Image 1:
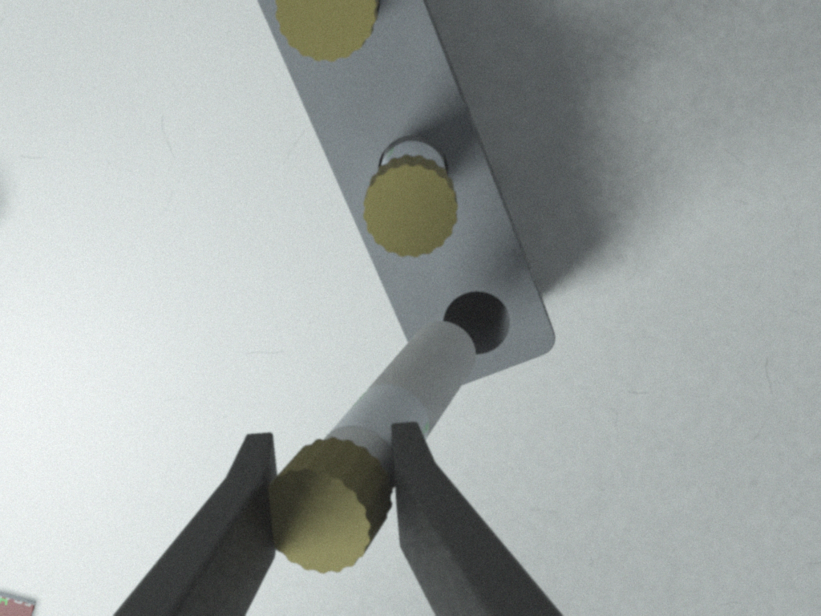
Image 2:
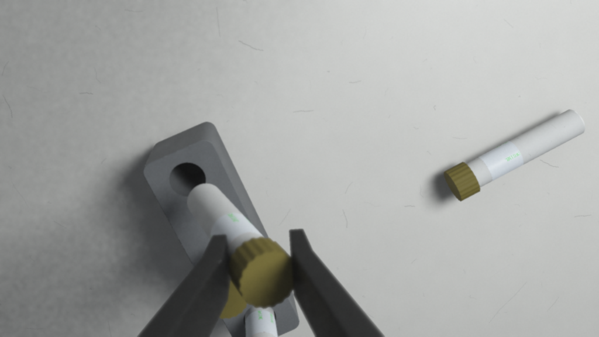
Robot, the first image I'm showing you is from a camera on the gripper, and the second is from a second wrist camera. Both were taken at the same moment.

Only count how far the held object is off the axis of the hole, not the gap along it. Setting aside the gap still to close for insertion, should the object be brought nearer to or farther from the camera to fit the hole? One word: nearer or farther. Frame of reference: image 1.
farther
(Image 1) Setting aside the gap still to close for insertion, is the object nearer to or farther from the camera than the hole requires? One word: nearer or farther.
nearer
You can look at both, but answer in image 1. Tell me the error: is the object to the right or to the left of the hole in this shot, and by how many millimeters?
To the left, 8.6 millimeters
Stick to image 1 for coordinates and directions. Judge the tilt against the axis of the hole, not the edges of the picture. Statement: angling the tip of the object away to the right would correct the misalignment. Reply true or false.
false
